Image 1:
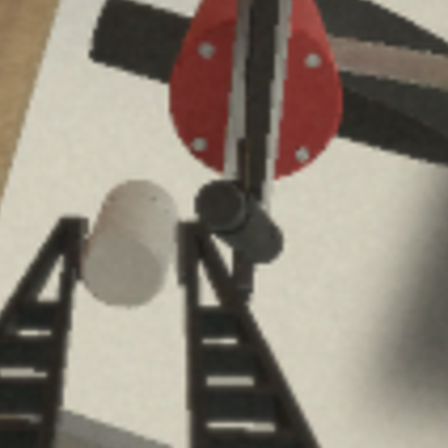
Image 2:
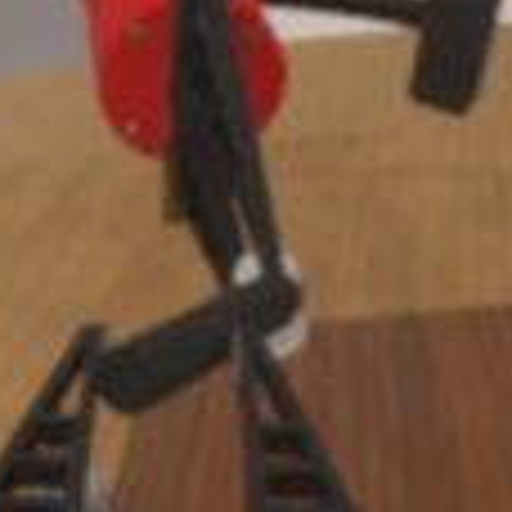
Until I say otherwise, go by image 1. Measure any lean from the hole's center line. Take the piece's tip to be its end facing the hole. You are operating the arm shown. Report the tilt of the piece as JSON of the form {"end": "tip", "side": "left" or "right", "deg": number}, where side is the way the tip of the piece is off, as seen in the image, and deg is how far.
{"end": "tip", "side": "left", "deg": 15}
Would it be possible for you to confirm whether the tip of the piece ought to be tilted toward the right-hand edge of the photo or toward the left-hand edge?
It ought to be tilted toward the right-hand edge.
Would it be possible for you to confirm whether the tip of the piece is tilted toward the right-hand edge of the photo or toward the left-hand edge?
It is tilted toward the left-hand edge.
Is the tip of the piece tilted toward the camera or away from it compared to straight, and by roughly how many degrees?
Toward the camera, 30°
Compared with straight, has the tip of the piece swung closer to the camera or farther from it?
closer
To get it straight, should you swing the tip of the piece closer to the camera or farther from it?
farther
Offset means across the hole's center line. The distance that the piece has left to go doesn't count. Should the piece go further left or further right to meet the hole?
left
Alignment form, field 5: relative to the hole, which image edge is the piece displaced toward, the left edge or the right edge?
Right edge
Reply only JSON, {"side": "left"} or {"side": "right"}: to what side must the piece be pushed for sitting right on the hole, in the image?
{"side": "left"}
